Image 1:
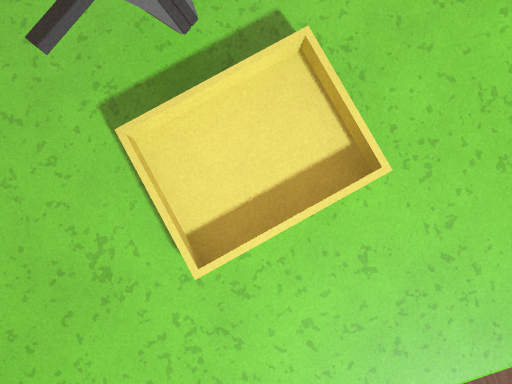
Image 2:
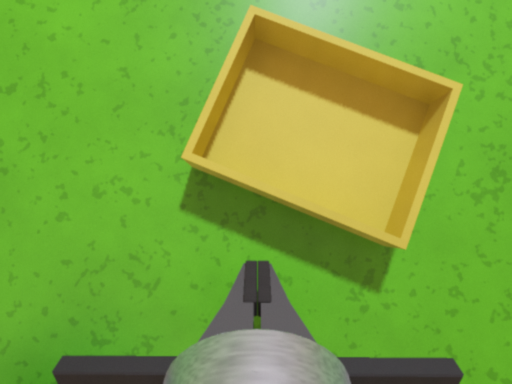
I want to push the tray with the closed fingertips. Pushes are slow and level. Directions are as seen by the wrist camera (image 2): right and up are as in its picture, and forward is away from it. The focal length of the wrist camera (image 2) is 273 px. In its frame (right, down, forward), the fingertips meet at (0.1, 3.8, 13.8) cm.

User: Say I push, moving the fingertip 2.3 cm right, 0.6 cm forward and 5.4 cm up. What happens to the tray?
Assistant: It slides along with almost no turn.

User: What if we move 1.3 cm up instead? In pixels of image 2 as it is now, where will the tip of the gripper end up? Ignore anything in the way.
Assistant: (257, 242)
